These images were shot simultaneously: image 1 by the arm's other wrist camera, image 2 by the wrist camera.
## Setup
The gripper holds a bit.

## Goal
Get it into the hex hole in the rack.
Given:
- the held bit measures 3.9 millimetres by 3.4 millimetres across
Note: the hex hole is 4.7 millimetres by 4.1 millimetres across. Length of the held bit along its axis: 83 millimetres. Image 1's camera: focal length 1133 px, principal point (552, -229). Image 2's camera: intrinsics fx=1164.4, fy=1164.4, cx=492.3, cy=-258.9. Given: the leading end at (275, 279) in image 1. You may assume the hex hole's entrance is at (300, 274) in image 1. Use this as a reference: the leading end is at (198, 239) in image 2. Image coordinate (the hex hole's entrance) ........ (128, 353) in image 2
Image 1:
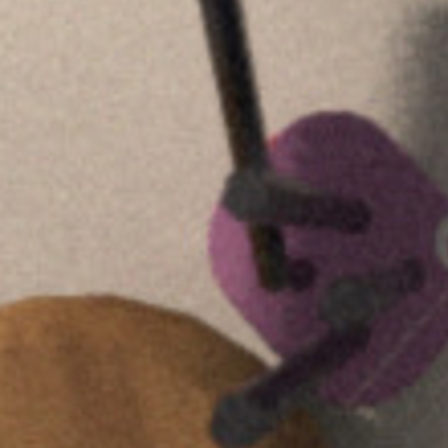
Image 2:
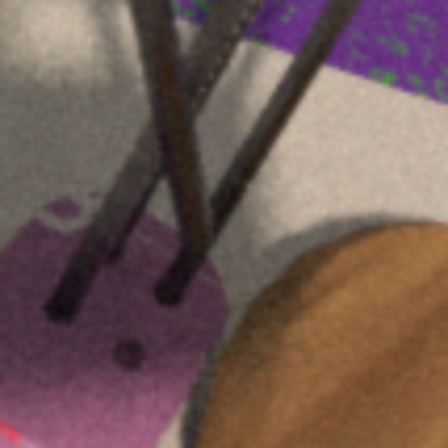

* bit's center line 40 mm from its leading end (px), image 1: (231, 53)
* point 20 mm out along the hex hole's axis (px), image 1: (275, 279)
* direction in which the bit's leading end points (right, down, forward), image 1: [-0.04, 0.80, 0.60]
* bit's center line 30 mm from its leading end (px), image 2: (165, 75)
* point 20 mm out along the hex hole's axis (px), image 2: (196, 241)
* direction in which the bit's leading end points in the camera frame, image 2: [-0.04, 0.80, 0.60]
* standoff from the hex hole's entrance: 20 mm
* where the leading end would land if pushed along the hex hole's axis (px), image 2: (129, 353)
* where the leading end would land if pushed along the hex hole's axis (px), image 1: (300, 275)

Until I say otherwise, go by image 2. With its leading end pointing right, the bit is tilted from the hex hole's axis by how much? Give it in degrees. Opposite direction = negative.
21.9

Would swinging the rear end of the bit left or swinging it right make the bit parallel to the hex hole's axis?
right

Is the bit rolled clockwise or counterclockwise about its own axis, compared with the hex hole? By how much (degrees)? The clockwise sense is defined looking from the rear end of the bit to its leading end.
Unclear from this view: probably between 5.0° counterclockwise and 37.0° counterclockwise. A closer look or another angle would help.

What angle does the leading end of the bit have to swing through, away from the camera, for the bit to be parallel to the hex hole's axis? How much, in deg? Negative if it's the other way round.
-21.8

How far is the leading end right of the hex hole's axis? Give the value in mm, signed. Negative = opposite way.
0
